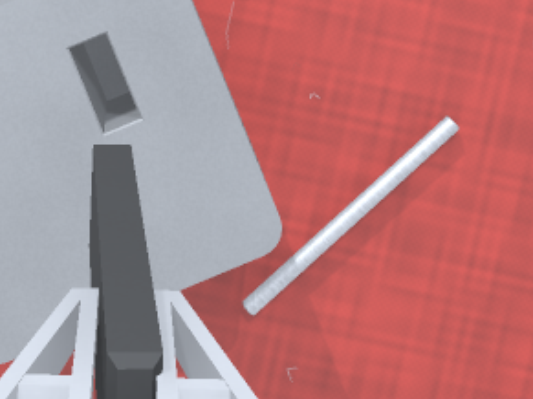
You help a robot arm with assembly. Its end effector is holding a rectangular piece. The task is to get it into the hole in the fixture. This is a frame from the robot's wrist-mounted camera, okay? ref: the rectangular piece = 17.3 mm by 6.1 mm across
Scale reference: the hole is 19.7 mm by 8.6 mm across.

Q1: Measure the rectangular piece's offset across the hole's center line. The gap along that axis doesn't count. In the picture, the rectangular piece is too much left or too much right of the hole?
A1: Too much right
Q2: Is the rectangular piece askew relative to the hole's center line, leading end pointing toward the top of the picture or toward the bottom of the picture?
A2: Up
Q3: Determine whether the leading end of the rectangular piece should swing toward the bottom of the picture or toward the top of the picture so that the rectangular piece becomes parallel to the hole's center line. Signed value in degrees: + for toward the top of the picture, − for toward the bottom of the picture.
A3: -6
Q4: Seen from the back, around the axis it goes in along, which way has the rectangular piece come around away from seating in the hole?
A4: Clockwise
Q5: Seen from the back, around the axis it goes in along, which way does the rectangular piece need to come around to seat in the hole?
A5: Counterclockwise
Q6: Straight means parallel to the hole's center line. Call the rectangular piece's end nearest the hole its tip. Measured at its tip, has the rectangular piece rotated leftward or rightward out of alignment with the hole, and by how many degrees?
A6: Leftward, 4°
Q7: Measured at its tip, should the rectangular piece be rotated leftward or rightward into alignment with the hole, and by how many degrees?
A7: Rightward, 4°
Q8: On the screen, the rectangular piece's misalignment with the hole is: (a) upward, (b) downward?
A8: (b) downward
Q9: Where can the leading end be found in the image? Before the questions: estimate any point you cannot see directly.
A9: [109, 192]
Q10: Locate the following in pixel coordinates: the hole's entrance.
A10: [104, 84]
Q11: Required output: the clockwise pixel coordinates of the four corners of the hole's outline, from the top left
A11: [68, 49], [106, 33], [141, 118], [103, 134]
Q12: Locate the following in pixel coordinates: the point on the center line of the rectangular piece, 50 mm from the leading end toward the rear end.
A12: [127, 377]
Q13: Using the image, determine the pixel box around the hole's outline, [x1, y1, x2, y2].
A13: [68, 33, 141, 134]
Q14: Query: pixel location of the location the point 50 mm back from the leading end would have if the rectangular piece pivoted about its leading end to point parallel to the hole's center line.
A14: [100, 333]
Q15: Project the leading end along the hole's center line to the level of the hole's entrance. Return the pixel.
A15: [115, 110]
